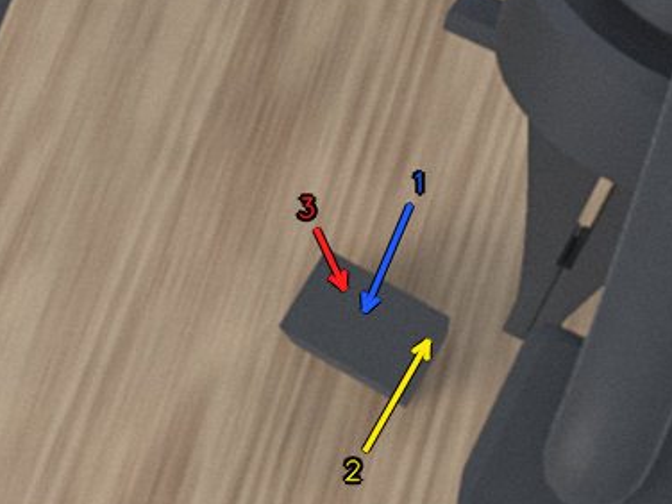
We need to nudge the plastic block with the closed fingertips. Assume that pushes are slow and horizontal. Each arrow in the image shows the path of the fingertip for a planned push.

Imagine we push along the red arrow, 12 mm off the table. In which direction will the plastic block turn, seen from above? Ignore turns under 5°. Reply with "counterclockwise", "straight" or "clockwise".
straight
